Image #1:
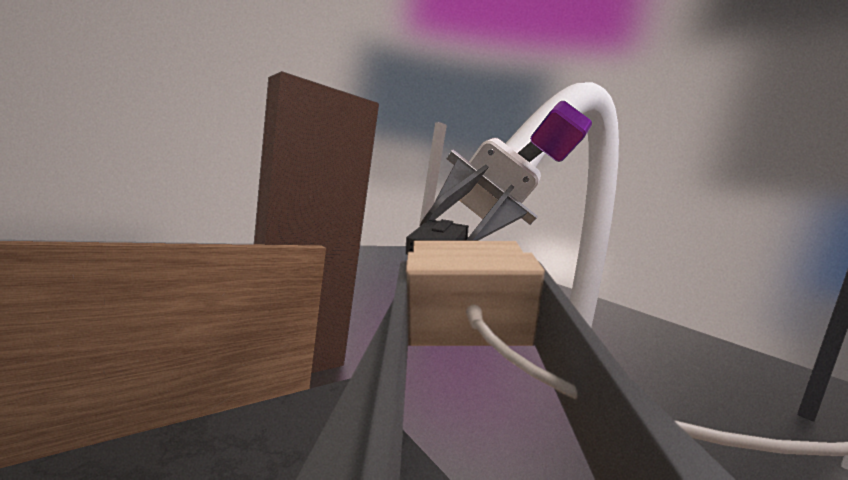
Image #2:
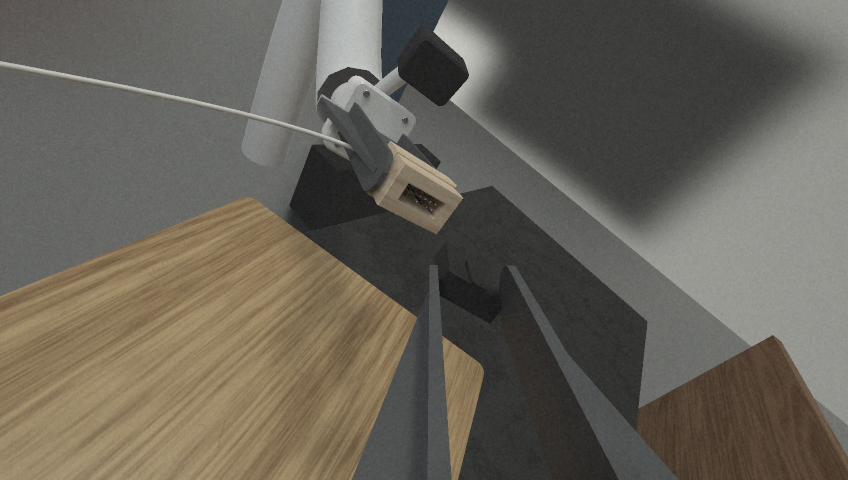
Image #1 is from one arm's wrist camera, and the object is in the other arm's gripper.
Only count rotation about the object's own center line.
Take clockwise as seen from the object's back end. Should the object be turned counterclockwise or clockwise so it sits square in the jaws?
counterclockwise
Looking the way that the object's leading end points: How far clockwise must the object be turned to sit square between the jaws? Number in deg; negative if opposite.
-32
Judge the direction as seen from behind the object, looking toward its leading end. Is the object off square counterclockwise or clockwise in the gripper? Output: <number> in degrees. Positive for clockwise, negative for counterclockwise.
+32
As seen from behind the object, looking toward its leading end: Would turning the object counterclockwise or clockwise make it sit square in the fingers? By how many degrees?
32° counterclockwise
